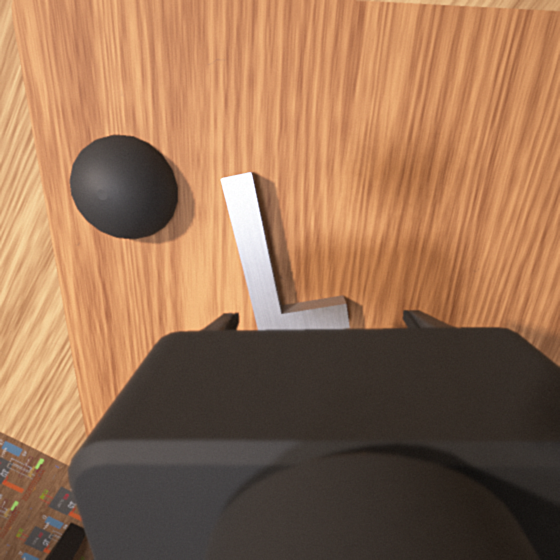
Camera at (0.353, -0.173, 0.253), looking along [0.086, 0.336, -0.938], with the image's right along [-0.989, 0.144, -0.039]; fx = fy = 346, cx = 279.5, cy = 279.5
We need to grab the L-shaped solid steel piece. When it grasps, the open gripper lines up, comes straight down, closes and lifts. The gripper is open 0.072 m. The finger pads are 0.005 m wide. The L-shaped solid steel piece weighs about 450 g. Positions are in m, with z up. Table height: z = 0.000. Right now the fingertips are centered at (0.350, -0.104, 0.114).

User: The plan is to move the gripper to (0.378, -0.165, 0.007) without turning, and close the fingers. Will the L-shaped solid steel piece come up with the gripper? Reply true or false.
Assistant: false

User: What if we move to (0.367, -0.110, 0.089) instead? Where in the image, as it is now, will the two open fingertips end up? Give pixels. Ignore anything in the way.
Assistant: (213, 288) and (354, 285)

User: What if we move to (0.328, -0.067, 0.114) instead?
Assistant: (298, 381) and (452, 380)
